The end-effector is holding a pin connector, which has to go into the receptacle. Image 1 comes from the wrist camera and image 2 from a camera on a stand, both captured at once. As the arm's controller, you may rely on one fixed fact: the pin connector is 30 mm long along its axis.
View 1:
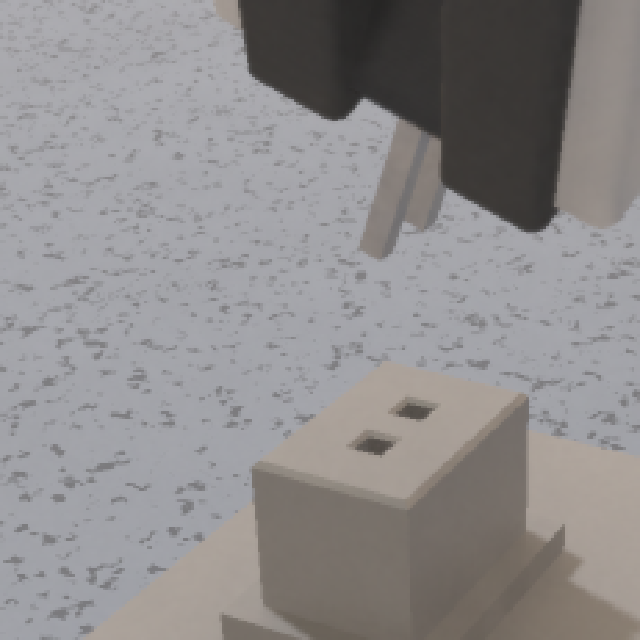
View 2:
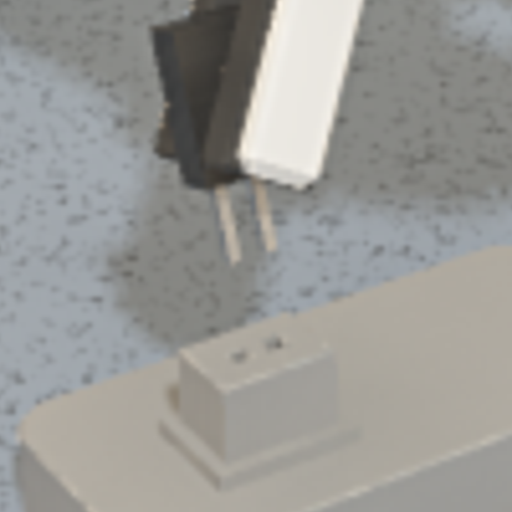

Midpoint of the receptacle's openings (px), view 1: [394, 425]
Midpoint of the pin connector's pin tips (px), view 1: [397, 235]
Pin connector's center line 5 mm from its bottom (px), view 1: [421, 163]
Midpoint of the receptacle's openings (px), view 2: [256, 348]
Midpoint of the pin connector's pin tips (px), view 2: [251, 255]
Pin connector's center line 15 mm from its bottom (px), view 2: [225, 136]
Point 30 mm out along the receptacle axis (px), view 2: [249, 133]
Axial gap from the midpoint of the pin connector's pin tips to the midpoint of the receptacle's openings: 13 mm
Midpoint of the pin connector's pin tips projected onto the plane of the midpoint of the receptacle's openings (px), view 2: [254, 346]
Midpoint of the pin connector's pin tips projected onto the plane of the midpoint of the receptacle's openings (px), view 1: [403, 427]

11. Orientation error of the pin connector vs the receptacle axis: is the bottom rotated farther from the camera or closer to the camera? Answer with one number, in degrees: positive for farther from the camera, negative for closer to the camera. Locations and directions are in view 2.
-17

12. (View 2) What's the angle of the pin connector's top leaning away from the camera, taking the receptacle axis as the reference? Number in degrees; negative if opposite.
17

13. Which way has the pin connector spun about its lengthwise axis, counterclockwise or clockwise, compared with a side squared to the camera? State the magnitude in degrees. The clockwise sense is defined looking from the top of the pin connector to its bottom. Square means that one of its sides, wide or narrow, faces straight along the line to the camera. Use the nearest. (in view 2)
Hard to tell from this view: probably between 0° and 41° counterclockwise. A closer look or another angle would help.

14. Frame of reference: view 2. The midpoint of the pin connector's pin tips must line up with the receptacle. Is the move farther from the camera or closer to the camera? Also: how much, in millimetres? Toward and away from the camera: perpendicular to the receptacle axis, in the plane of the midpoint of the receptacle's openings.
1 mm closer

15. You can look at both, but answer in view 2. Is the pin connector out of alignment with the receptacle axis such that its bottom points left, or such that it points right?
Right

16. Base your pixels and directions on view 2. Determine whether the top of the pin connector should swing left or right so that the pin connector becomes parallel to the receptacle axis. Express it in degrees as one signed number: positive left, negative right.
-10

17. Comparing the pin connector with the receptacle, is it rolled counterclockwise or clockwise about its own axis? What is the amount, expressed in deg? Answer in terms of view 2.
0°
